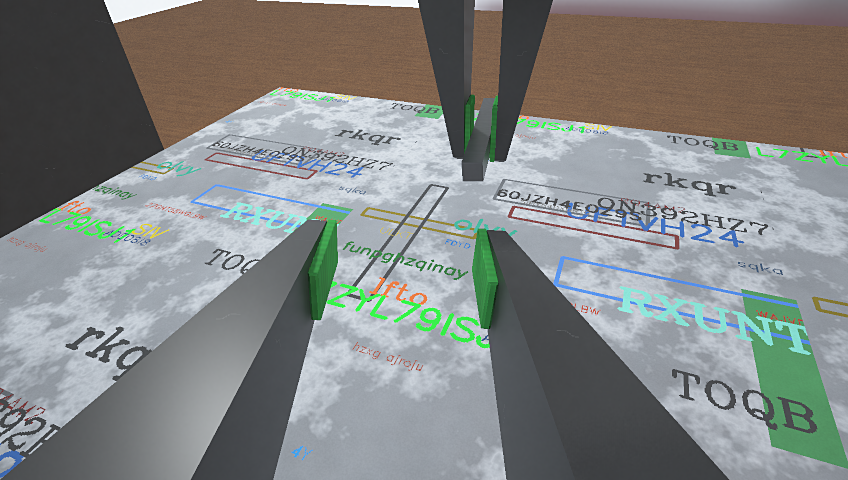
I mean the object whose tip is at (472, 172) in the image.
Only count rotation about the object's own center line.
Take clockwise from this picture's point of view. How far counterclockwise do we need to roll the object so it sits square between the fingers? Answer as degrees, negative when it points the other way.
-5
